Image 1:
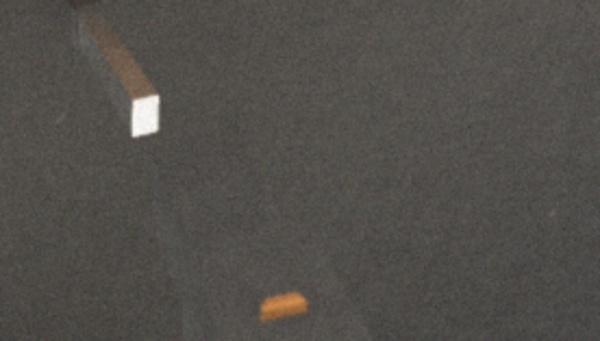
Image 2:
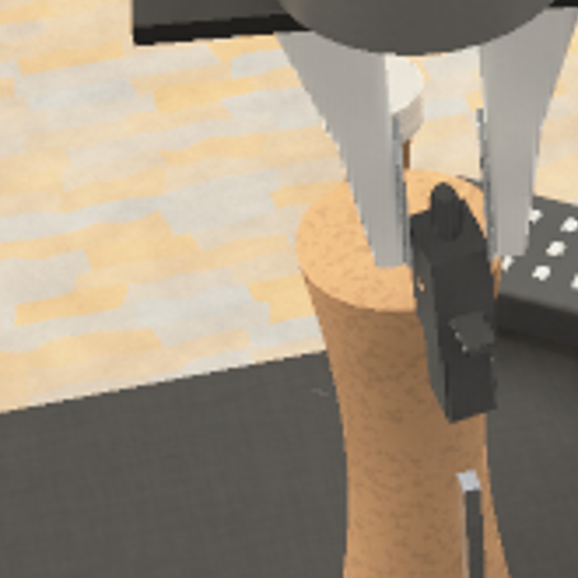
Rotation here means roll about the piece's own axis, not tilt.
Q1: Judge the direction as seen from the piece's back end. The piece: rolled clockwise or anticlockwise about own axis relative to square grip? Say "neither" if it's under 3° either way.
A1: Anticlockwise
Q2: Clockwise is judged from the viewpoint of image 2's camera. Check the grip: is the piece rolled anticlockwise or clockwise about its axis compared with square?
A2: Anticlockwise
